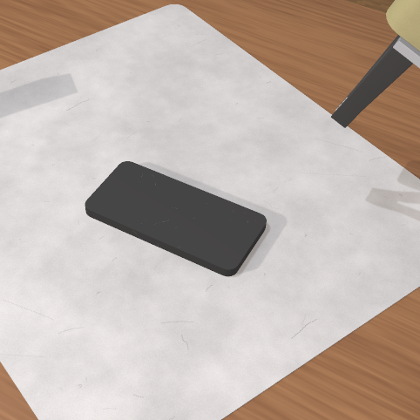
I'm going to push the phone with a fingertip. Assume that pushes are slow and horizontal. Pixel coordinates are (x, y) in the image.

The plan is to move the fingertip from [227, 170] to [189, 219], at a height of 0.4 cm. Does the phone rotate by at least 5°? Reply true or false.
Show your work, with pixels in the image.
In the image, it goes mostly down.
The center of mass is at [174, 215].
The push's line passes right of the center of mass.
Pushing down, right of the center of mass, turns it clockwise.
Answer: true
